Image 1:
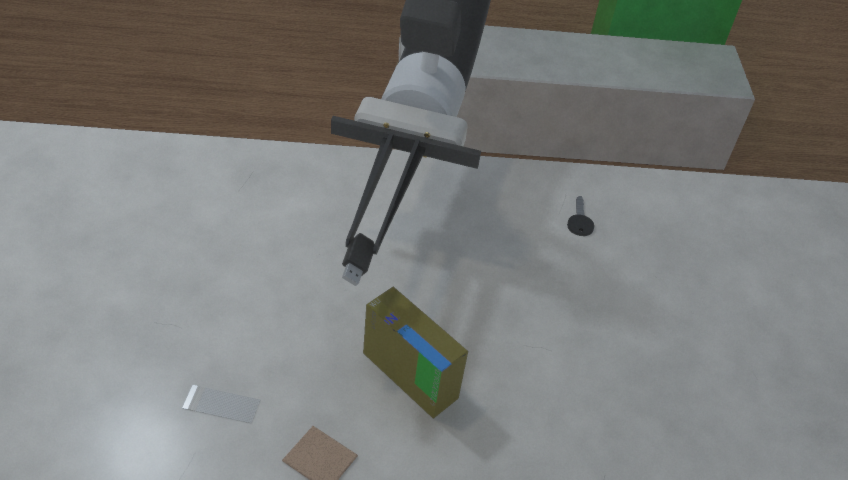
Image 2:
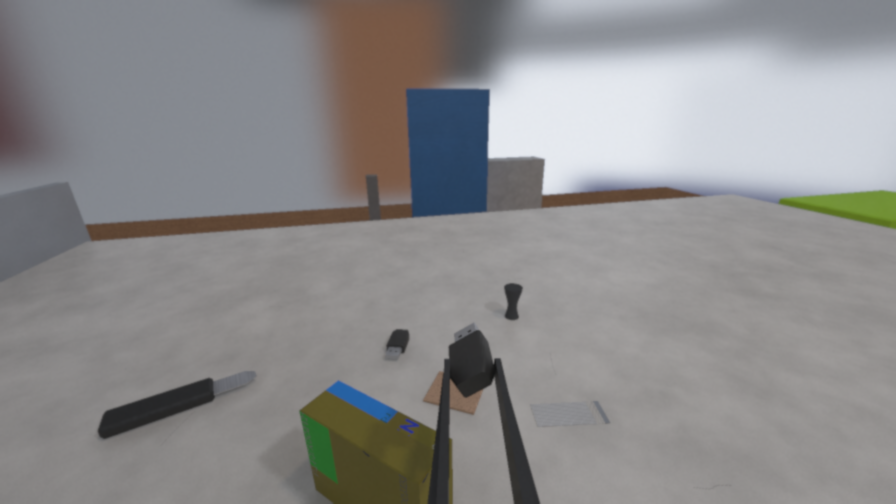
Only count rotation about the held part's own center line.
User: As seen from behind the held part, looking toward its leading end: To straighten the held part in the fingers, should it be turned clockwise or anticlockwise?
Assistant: clockwise

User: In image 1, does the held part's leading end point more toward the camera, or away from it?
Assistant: toward

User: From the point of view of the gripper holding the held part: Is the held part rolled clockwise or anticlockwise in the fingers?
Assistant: anticlockwise

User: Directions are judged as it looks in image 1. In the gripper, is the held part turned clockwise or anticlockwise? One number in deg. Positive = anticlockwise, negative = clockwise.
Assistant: -31
